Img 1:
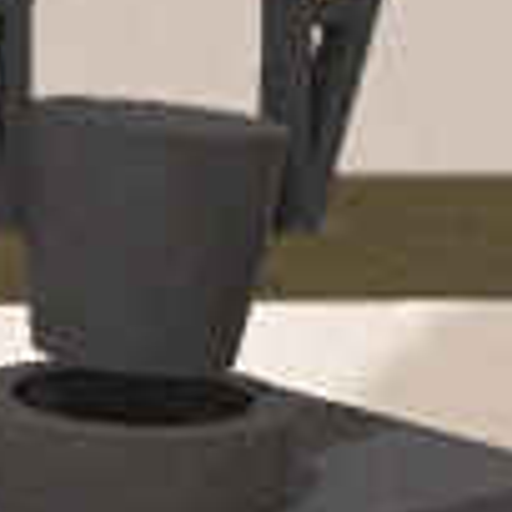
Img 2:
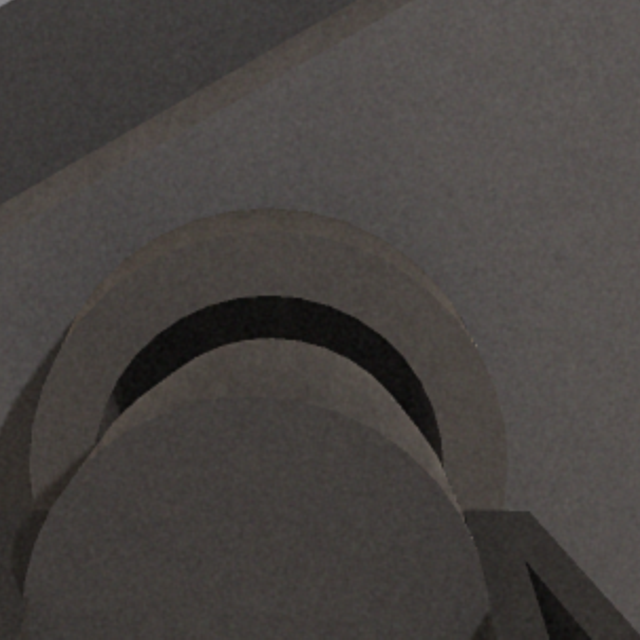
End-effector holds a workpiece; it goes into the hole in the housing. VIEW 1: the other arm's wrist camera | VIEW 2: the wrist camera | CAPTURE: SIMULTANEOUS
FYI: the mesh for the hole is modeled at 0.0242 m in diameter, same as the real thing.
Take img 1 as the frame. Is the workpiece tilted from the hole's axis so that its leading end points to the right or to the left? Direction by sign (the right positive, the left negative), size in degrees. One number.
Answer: -2.7
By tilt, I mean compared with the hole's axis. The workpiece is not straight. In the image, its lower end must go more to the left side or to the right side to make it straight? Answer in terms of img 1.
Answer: right
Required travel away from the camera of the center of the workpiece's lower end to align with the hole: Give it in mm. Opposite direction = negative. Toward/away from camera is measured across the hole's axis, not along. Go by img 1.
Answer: 0.1
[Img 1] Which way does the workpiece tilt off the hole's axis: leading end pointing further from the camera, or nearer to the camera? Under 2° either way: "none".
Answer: none
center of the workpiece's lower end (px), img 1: [133, 351]
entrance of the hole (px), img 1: [132, 395]
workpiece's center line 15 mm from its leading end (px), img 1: [149, 198]
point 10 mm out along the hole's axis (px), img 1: [138, 294]
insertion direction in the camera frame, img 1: [-0.05, 0.95, 0.32]
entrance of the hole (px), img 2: [268, 466]
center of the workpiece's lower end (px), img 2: [272, 486]
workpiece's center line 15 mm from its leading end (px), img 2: [261, 570]
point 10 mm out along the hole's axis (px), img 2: [269, 515]
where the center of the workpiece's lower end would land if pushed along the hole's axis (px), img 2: [271, 466]
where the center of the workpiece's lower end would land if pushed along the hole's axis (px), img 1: [130, 395]
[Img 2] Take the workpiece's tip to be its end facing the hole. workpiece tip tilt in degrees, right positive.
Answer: 2.8
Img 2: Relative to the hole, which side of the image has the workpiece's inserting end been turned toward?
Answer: Right
